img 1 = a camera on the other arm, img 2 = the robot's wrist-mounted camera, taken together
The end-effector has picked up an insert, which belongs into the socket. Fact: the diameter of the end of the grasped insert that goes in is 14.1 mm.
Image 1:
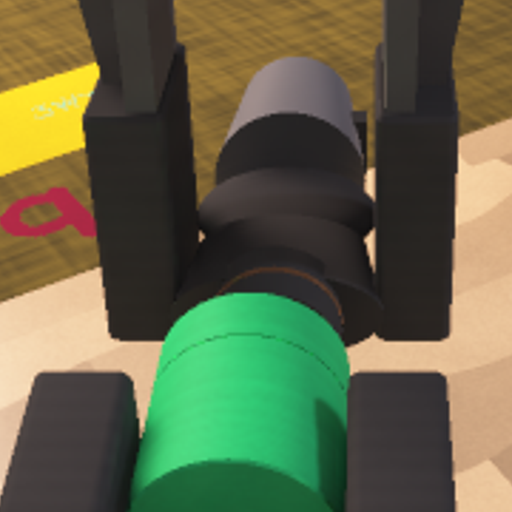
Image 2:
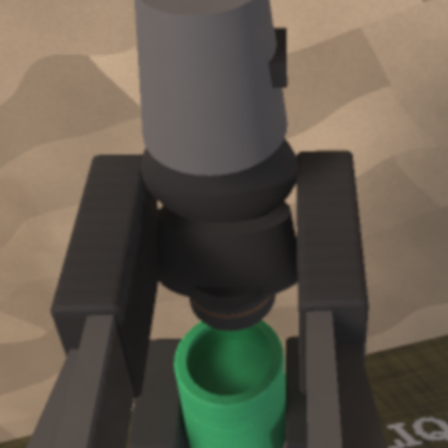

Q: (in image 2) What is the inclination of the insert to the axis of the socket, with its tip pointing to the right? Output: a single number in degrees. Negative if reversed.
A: 0

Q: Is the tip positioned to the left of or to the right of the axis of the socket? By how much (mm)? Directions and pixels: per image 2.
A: Right, 1.7 mm

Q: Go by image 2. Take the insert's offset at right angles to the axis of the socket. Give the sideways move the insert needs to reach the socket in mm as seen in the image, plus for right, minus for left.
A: -1.7 mm

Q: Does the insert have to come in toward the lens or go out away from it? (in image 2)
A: in

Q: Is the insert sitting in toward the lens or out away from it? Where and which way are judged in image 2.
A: out

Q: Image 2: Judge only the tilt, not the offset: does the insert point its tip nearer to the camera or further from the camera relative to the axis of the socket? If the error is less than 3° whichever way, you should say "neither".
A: neither

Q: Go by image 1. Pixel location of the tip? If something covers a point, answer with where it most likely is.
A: [273, 348]

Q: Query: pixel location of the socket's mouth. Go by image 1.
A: [254, 369]

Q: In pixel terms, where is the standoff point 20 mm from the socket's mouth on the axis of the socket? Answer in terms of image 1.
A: [267, 259]

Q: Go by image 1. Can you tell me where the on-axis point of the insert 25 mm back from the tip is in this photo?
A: [285, 227]

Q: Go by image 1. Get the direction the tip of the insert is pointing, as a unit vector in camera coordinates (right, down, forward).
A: [0.00, 0.55, -0.84]

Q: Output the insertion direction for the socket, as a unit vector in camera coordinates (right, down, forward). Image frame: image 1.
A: [0.00, 0.55, -0.84]

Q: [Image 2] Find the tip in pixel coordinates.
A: [233, 296]

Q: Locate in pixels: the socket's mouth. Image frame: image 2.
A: [229, 356]

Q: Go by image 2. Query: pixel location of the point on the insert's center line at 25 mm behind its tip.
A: [221, 186]

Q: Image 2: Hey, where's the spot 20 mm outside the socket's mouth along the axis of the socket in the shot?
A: [220, 279]

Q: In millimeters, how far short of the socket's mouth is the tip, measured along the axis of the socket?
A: 9.9 mm

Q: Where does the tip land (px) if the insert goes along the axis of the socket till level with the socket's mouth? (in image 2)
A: [236, 332]

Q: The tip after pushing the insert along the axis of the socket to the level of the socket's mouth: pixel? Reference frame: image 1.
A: [267, 408]
